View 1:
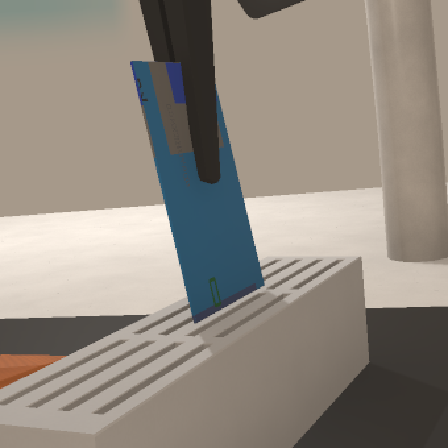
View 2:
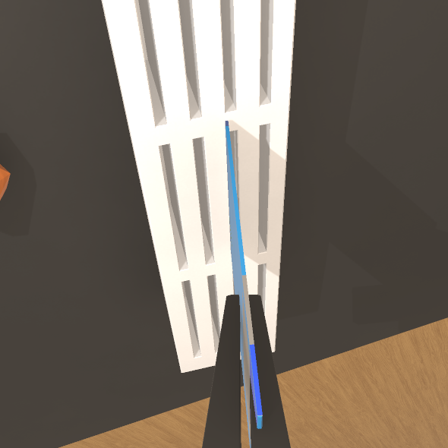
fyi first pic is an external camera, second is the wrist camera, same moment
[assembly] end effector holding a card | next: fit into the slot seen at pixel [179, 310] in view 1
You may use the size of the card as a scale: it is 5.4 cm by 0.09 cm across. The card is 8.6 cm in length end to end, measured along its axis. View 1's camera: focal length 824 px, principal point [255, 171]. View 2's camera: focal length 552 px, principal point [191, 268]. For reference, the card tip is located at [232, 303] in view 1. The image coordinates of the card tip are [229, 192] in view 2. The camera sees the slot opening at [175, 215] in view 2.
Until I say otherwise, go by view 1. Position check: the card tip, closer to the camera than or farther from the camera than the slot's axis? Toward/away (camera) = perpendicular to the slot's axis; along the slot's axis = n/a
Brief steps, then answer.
View 1: tip at [232, 303], slot at [179, 310]
View 2: tip at [229, 192], slot at [175, 215]
Let g be the gap along the axis, d the offset away from view 1's camera, and s the offset to the right in view 1
s ≈ 18.5 mm
In view 1 it looks 0.8 mm out along the axis: 0.97 g + 0.23 d - 0.01 s = 0.8
In view 2 it looks -2.5 mm out along the axis: 0.71 g - 0.64 d - 0.29 s = -2.5
Solving: g = 1.6 mm, d = -2.7 mm
So: closer

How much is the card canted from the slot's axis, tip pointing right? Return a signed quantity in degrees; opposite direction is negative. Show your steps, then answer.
Tip at [232, 303]
50 mm back along its center line: [198, 163]
If it were straight, that would be at [220, 159]
The difference has a component of 22.0 px left
At about 2.9 px/mm, that's 22.0 / 2.9 = 7.6 mm
Its rear end leans asin(7.6 / 50) = 9° that way, so its tip points right
So: 9

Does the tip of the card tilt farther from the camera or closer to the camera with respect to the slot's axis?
closer

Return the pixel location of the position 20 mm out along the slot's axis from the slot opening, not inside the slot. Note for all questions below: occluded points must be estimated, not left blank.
[174, 254]

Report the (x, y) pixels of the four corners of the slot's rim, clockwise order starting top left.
[132, 333], [212, 291], [219, 292], [140, 333]

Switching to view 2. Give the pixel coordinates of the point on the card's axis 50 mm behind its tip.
[243, 327]

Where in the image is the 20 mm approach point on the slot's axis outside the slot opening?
[188, 261]

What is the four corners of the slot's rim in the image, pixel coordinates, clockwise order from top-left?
[159, 146], [170, 144], [188, 269], [180, 270]

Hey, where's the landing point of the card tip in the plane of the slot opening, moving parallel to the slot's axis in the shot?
[228, 189]

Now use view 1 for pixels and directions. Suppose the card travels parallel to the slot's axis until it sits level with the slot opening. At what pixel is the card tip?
[232, 307]

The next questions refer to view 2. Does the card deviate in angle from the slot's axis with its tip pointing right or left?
right
